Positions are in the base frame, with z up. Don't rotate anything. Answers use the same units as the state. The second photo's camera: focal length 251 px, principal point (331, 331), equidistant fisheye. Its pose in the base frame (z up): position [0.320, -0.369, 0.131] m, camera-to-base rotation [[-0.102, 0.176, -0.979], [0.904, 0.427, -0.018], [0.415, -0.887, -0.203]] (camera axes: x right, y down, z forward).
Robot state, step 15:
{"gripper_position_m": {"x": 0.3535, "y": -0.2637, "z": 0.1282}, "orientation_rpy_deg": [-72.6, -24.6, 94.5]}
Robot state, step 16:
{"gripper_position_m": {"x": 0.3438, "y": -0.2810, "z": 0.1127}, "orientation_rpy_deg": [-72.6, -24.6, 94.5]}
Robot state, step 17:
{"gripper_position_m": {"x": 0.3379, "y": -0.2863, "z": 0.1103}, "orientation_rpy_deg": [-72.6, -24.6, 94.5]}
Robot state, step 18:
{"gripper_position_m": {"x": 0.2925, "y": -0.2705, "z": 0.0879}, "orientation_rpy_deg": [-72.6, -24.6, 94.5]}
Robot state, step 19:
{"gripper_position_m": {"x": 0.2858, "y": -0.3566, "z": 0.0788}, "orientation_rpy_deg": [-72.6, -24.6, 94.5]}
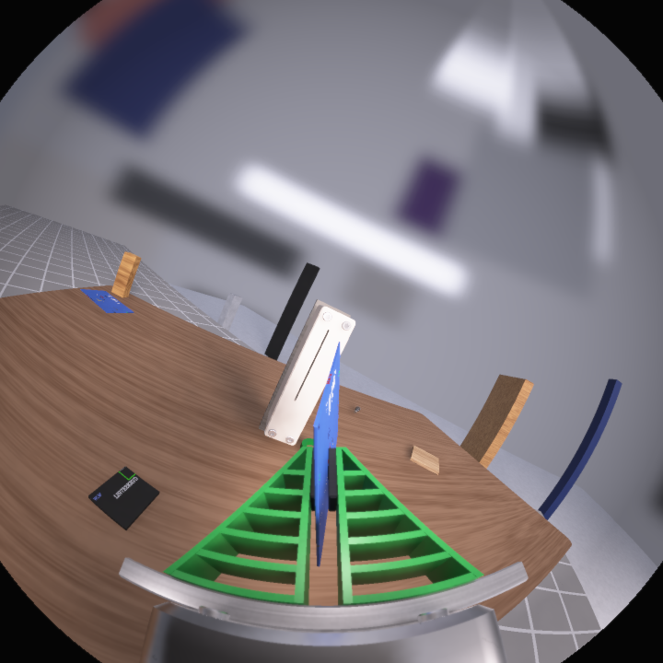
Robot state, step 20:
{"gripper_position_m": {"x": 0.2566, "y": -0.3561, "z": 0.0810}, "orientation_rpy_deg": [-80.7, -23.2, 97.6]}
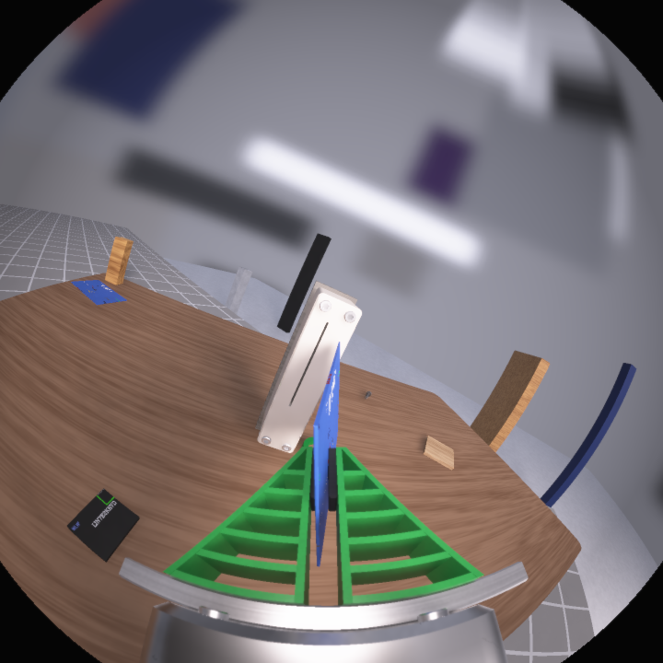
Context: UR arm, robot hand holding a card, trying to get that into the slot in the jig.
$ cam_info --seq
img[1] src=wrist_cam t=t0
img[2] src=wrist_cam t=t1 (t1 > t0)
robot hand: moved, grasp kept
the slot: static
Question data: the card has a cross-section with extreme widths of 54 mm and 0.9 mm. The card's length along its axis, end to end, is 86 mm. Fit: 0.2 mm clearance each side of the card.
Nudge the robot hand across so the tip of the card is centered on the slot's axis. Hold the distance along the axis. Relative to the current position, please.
{"x": 0.0038, "y": -0.0193, "z": 0.0037}

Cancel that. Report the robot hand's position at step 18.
{"x": 0.2925, "y": -0.2705, "z": 0.0879}
